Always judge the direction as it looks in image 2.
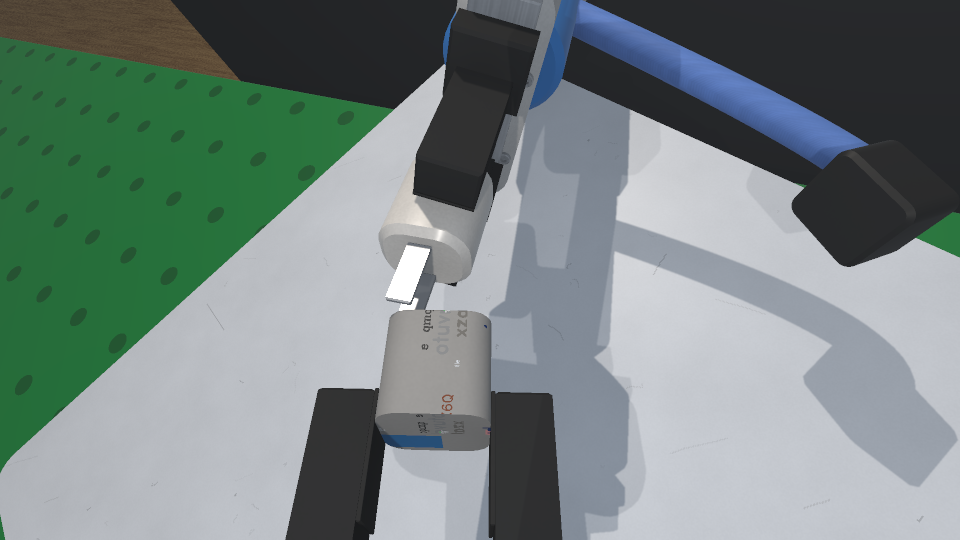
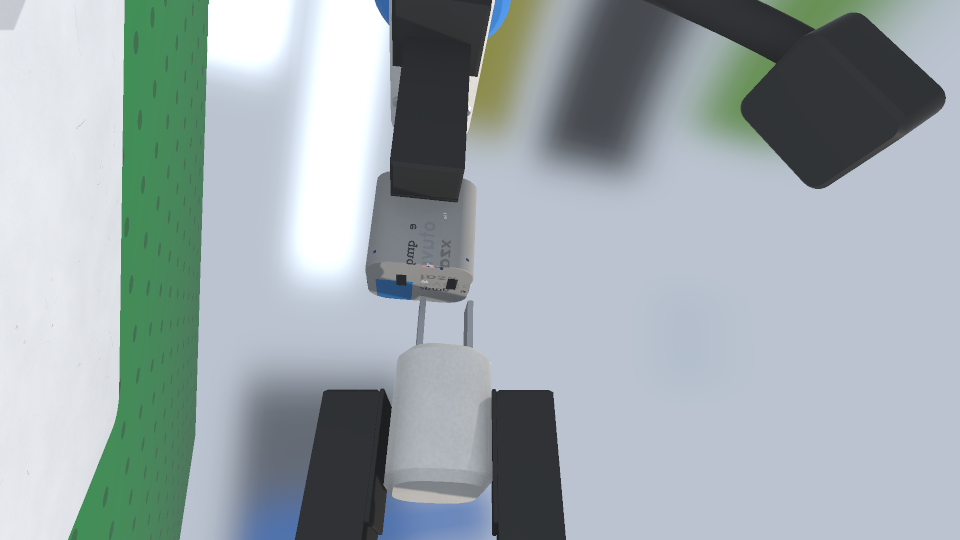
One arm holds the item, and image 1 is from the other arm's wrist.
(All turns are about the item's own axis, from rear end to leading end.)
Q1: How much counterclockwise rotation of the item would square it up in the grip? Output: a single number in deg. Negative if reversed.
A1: 11
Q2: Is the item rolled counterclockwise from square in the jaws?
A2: no
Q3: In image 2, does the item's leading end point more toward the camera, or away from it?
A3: away
